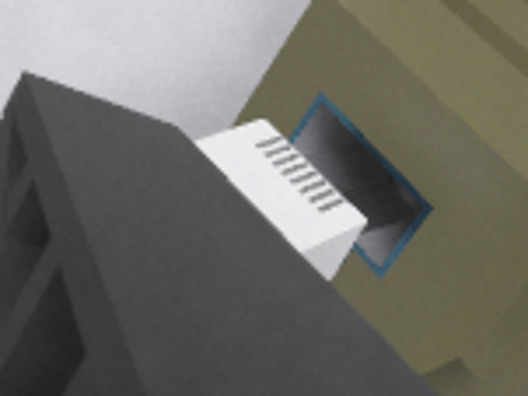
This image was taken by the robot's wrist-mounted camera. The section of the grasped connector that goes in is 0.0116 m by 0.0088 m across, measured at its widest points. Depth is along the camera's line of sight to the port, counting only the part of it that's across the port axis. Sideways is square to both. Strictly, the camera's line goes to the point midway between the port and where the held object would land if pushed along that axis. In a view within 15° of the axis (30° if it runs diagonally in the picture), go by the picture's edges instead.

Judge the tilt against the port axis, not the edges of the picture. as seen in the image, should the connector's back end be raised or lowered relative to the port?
it should be raised.

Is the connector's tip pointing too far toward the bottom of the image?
No

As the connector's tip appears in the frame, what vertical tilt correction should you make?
Tip tilted down
